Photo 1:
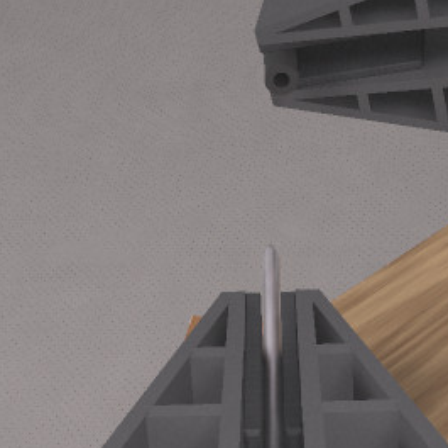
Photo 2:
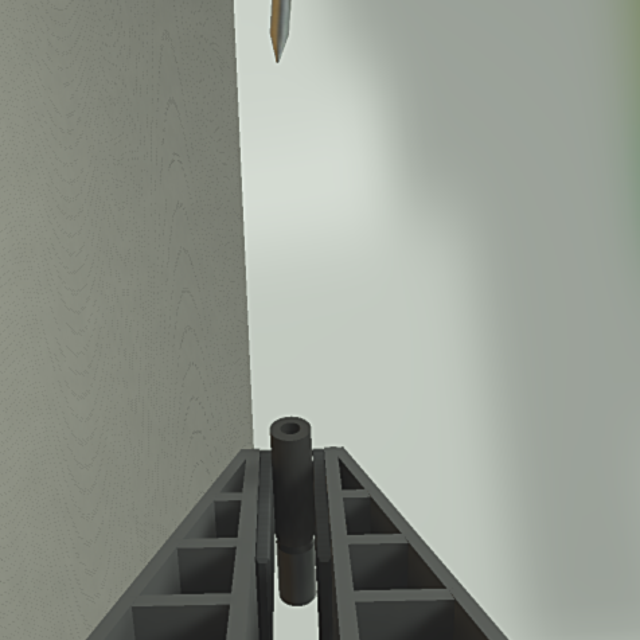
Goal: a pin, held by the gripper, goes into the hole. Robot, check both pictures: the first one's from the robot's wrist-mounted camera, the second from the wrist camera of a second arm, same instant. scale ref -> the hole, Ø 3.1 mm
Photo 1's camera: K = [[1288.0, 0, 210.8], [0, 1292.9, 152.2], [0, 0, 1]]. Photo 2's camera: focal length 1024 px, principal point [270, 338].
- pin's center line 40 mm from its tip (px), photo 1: [273, 398]
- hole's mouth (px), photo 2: [290, 428]
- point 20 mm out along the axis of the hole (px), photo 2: [285, 313]
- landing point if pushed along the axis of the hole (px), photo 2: [292, 419]
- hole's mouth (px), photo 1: [281, 80]
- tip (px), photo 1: [270, 245]
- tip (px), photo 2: [277, 62]
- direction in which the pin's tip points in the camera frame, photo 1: [0.03, -0.40, 0.92]
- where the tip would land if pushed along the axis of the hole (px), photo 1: [268, 80]

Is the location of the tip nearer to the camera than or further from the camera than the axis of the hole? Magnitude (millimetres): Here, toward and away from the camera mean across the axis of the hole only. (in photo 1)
further, 0.1 mm

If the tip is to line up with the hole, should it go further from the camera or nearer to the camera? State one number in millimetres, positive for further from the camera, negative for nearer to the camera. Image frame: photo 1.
-0.1
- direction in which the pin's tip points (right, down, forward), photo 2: [-0.06, 0.85, 0.53]

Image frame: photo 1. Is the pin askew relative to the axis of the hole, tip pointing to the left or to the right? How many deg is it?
left, 0.2 degrees
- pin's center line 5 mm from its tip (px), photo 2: [280, 22]

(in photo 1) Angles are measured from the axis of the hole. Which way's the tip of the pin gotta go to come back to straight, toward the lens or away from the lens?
Toward

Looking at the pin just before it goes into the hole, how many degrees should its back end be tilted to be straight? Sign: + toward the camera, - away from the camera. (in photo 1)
-6.1°
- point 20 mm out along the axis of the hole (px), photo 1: [283, 131]

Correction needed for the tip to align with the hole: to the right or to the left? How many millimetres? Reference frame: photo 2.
left, 0.4 mm
